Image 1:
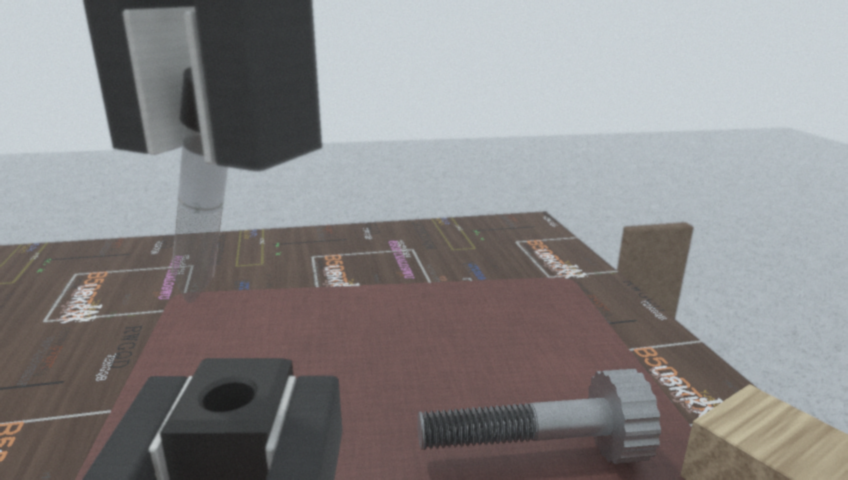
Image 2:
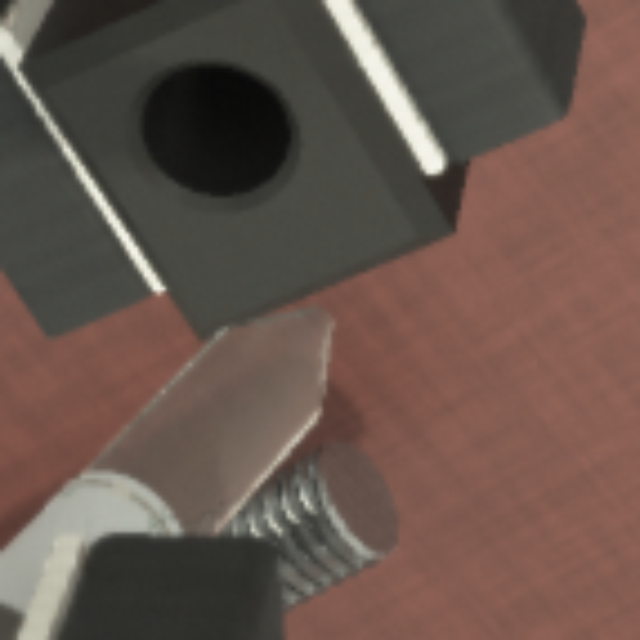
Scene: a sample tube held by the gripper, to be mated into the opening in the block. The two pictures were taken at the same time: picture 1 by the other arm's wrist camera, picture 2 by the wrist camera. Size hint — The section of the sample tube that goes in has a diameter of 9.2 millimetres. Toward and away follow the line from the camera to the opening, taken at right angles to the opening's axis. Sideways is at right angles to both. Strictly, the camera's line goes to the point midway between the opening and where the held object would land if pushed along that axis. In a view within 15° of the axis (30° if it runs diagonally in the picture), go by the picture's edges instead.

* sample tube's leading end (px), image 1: [190, 299]
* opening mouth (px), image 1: [228, 393]
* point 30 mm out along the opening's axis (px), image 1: [211, 281]
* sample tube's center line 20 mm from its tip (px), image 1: [197, 230]
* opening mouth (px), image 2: [213, 137]
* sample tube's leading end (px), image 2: [318, 320]
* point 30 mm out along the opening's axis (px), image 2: [132, 348]
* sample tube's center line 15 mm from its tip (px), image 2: [216, 431]
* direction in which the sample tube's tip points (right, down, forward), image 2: [0.34, -0.37, 0.86]
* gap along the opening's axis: 2.11 cm
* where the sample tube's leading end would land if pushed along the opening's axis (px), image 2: [358, 175]
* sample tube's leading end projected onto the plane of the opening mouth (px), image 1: [202, 374]
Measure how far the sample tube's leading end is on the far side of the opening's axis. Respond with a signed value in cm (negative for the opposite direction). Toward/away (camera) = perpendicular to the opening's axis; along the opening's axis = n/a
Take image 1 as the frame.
1.07
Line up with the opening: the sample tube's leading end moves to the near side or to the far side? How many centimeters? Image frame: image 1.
near side, 1.07 cm
